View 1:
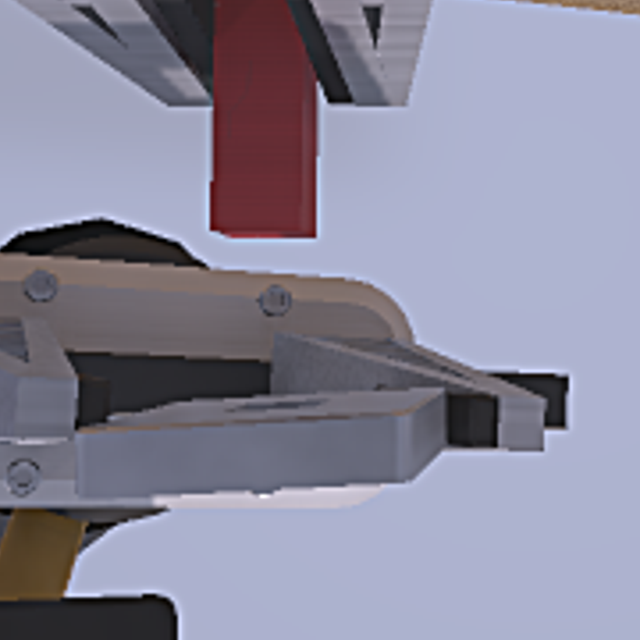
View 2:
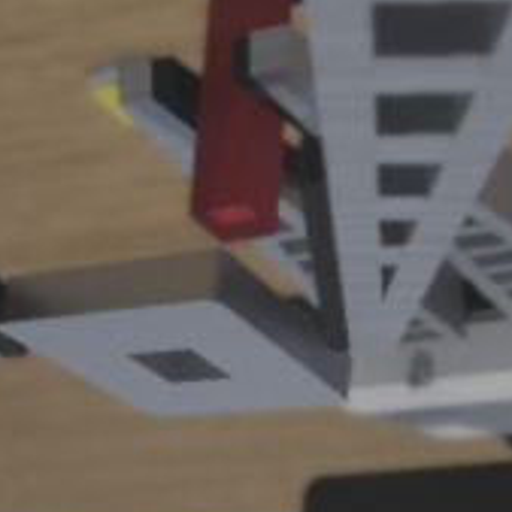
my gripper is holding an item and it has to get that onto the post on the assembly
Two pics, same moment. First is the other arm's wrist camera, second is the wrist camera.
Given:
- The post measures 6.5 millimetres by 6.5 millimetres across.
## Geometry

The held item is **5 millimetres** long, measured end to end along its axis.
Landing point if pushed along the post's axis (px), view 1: (282, 240)
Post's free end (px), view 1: (264, 234)
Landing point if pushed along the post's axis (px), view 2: (199, 195)
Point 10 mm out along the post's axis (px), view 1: (261, 371)

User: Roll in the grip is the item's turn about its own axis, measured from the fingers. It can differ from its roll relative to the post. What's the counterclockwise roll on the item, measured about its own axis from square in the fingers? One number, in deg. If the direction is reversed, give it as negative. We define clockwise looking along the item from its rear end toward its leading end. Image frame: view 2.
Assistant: 24.7

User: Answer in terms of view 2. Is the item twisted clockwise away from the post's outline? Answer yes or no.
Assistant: No

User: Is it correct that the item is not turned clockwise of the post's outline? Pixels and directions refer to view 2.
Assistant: Yes

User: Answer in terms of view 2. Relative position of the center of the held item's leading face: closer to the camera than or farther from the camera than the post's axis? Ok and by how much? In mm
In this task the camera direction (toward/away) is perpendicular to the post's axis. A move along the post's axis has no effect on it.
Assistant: 5.1 mm closer

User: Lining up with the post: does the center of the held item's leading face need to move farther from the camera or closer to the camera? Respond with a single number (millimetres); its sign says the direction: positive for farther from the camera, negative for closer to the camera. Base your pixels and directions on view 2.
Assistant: 5.1
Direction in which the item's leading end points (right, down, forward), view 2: [0.09, -0.95, 0.30]
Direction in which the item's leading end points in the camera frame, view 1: [-0.06, -1.00, 0.06]
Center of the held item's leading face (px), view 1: (278, 405)
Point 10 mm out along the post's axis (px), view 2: (225, 316)
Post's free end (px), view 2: (233, 225)
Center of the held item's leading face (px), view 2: (188, 318)

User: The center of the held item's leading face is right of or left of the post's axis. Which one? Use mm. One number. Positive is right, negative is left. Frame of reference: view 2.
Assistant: -3.5

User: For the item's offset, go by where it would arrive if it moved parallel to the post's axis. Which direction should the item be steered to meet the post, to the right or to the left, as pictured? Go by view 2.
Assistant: It should be steered to the right.
